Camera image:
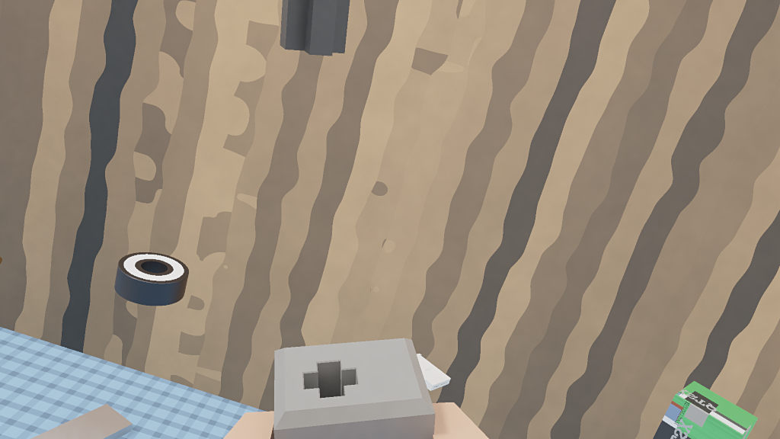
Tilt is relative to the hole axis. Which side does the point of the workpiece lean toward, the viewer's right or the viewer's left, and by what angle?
The viewer's left, 7°
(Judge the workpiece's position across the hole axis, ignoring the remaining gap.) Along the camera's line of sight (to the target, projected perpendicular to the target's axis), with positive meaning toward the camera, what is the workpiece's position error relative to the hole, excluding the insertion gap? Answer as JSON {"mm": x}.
{"mm": 0.9}
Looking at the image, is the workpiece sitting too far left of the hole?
Yes
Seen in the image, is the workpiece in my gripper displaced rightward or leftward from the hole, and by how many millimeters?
Leftward, 1.2 mm
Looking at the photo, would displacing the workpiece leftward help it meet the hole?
No
